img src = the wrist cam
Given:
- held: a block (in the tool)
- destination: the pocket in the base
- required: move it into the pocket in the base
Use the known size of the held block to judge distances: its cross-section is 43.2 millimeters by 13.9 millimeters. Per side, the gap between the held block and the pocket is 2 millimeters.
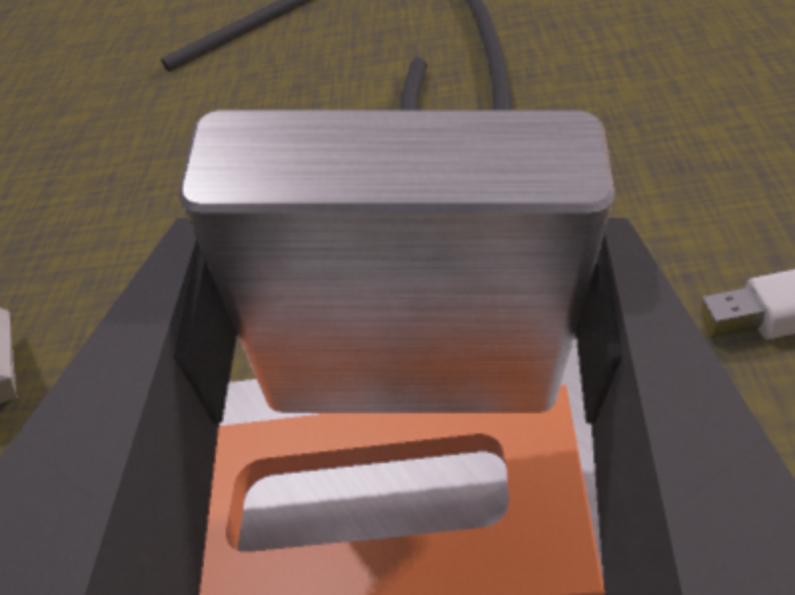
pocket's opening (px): [366, 490]
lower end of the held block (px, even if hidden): [411, 372]
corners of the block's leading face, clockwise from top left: [279, 336], [546, 336], [552, 410], [269, 410]
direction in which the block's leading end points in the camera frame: [0.00, 0.56, 0.83]
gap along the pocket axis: 21.8 mm
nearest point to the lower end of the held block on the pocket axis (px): [334, 412]
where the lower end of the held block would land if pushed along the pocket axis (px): [434, 453]
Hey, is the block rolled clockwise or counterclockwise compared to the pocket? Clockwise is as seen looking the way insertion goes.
clockwise
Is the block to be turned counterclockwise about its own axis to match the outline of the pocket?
yes
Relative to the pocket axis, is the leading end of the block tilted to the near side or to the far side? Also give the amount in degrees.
far side, 14°
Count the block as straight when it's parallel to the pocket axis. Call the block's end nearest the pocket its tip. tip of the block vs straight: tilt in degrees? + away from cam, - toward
+14°
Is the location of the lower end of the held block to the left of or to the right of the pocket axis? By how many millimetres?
right, 12.8 mm
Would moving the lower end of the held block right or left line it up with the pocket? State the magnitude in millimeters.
left, 12.8 mm
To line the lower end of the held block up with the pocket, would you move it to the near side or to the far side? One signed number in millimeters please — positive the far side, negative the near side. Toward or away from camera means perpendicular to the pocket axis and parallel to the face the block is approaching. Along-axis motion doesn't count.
-2.3
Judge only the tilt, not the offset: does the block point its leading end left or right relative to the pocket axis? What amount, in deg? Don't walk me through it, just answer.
left, 4°
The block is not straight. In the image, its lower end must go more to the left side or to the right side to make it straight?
right
